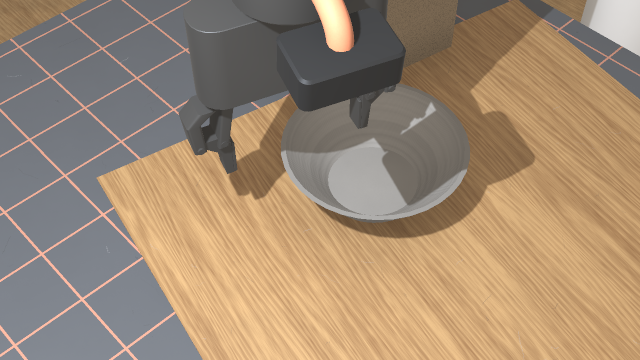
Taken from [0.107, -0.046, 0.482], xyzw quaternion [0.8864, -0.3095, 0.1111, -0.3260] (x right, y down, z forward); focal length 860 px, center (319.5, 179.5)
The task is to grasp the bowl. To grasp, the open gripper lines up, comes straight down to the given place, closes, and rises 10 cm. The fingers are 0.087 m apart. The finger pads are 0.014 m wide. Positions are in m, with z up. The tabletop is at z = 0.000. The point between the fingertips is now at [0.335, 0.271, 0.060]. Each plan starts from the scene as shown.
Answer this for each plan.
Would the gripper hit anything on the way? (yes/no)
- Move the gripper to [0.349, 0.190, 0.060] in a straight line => no
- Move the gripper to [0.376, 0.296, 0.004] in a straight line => yes
